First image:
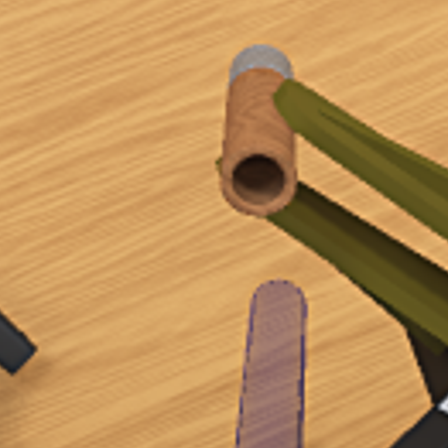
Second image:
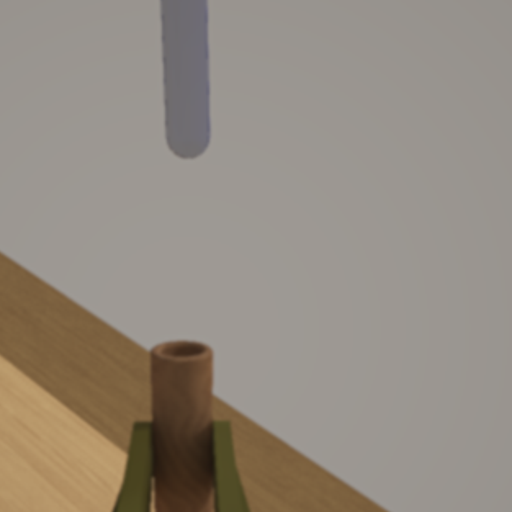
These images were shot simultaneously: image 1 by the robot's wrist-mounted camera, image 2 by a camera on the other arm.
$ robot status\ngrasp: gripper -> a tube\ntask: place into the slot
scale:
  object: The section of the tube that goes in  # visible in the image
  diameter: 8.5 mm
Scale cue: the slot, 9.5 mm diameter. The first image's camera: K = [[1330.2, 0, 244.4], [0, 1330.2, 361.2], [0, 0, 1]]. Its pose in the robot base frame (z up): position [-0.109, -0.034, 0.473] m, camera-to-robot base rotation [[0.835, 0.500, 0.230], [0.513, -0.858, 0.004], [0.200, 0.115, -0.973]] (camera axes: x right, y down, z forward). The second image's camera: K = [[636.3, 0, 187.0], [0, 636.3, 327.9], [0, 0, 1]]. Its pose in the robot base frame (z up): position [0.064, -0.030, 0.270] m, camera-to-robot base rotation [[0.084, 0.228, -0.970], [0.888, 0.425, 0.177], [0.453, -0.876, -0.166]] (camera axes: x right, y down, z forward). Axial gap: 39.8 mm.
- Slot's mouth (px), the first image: (258,182)
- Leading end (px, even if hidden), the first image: (279,294)
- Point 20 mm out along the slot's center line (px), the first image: (256,232)
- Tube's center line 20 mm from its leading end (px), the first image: (274,364)
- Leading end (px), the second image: (188,158)
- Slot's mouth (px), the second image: (181,349)
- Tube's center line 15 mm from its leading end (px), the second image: (186,75)
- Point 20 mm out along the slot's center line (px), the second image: (180,257)
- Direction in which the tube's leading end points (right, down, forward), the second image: [0.03, 0.97, 0.25]
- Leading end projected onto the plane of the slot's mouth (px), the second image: (190,353)
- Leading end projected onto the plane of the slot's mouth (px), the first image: (278,185)
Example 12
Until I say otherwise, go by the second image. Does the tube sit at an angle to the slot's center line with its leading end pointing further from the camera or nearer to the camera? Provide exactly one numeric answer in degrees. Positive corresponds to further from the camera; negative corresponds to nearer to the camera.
-2
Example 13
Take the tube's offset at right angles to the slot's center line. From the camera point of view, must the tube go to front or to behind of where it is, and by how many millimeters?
To behind, 3 mm
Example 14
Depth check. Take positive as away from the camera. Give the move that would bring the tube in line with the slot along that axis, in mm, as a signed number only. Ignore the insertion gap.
+3
